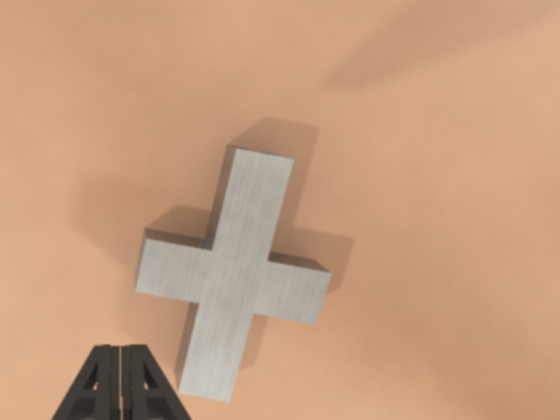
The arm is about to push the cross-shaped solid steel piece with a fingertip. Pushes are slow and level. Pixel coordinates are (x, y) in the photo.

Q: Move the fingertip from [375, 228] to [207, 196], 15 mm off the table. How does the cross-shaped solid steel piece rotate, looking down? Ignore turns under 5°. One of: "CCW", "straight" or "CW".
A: CCW
